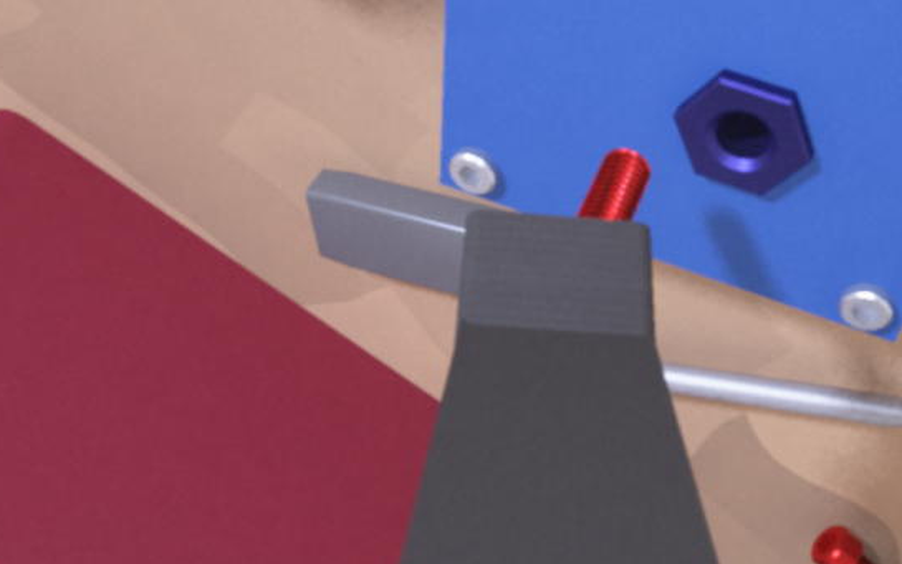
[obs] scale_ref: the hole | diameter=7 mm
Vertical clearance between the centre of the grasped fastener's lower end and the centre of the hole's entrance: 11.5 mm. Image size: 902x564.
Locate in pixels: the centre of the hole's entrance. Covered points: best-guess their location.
[740, 141]
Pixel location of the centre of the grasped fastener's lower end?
[627, 167]
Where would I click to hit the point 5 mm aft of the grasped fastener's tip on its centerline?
[614, 196]
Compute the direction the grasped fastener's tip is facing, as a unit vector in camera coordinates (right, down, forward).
[0.31, -0.74, 0.59]
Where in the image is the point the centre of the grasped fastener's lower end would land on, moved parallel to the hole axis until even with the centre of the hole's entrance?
[657, 109]
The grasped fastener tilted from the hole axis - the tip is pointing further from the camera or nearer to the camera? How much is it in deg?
2 degrees nearer
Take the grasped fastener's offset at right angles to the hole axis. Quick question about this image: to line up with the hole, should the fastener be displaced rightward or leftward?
It should be displaced rightward.
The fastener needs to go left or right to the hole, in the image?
Right
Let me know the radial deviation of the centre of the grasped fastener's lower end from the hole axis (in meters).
0.011
